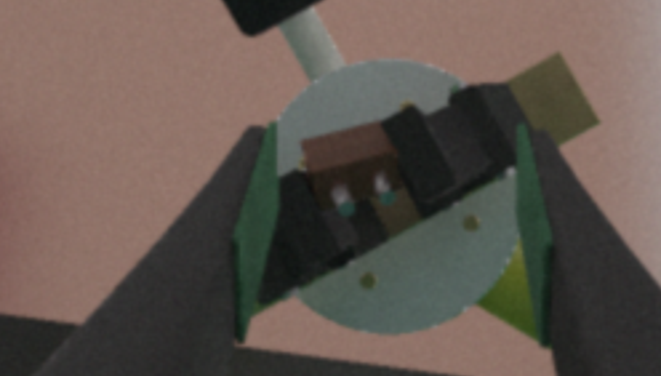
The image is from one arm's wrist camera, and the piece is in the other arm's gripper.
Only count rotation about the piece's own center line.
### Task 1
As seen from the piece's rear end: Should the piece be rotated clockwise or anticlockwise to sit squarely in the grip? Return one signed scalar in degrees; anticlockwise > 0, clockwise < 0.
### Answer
-16
